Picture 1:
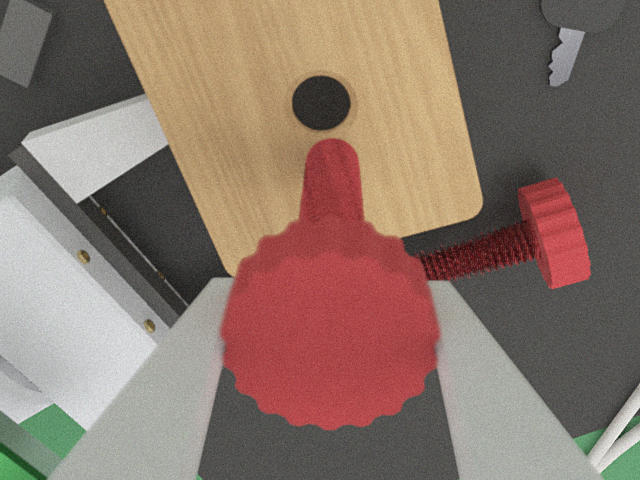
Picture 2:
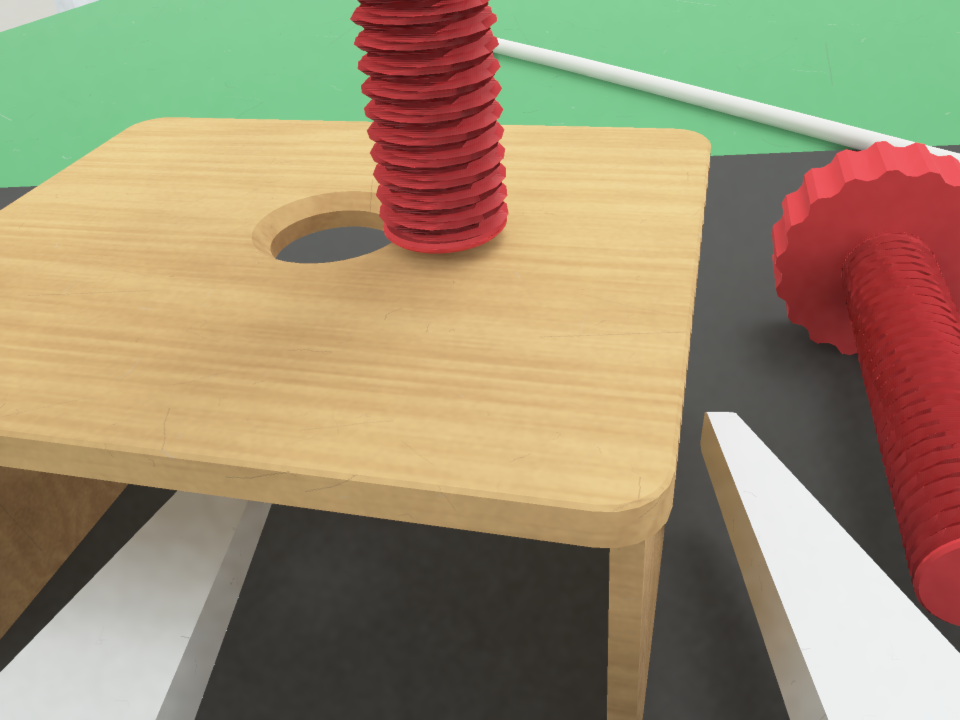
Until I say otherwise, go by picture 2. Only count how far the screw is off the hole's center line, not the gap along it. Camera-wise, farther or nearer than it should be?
Nearer

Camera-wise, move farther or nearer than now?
Farther

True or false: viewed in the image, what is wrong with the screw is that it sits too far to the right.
True
